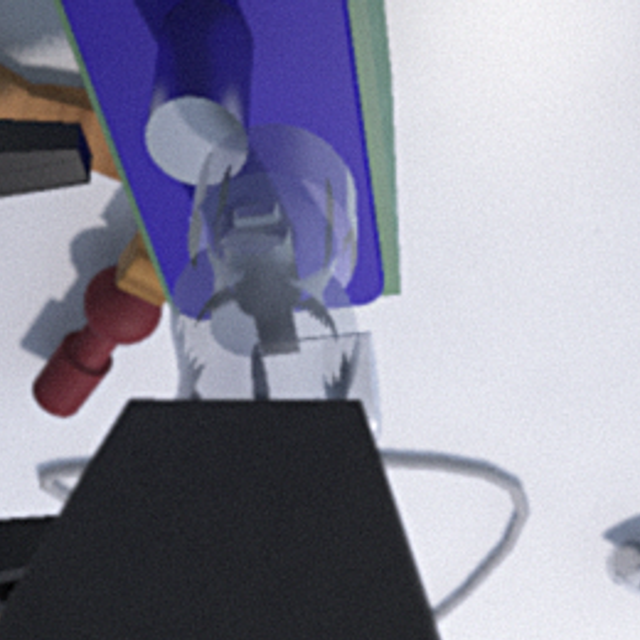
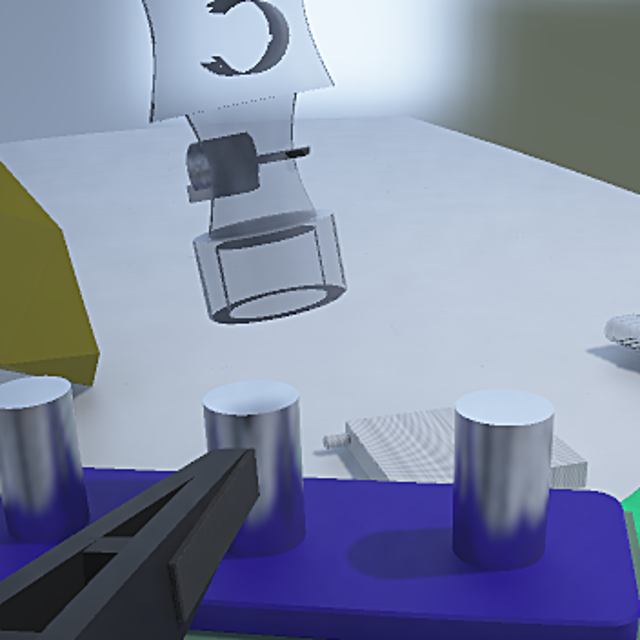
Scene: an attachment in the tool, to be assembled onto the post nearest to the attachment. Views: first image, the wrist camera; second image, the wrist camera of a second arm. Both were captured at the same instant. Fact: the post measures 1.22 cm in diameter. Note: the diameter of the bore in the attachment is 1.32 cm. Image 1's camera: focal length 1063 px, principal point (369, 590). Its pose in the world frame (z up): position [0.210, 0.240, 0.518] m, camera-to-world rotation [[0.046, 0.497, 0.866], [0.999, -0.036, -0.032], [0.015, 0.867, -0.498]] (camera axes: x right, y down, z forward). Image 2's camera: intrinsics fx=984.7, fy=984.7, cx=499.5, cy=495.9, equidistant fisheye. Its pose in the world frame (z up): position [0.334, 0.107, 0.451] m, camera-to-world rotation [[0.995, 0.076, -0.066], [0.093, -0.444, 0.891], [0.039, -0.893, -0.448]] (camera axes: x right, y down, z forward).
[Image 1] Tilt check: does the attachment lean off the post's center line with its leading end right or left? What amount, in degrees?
Right, 2°

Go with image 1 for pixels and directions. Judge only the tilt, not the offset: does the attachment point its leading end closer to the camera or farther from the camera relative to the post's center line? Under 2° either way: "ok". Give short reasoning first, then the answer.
If it were straight, the attachment would be seen about 40° from end-on
It's seen about 30° from end-on
Its rear end leans 40 - 30 = 10° closer to the camera, so its leading end points farther from the camera
Answer: Farther
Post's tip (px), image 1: (197, 143)
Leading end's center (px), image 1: (276, 199)
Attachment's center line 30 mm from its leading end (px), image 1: (264, 362)
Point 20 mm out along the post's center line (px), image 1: (185, 261)
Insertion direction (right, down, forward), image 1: [-0.01, -0.87, 0.50]
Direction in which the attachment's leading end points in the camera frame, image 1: [-0.02, -0.77, 0.64]
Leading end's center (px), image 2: (278, 303)
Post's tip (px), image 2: (250, 396)
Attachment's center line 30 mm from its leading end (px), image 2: (236, 77)
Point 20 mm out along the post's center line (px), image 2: (243, 240)
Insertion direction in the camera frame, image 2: [-0.04, 0.89, 0.45]
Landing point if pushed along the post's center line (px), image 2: (281, 371)
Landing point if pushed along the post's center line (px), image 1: (278, 146)

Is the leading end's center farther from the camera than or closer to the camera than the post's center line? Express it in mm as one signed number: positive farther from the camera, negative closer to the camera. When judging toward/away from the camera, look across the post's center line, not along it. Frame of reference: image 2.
+8.9

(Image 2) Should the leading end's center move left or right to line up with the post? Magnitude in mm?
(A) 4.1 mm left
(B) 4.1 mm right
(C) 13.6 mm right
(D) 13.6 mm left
A

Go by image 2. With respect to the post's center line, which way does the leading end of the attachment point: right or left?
Right

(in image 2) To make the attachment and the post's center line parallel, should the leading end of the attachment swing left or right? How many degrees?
Left, 9°

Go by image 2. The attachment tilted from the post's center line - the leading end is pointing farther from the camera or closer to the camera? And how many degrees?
Closer, 4°

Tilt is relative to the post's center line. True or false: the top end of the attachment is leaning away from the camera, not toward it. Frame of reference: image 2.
True
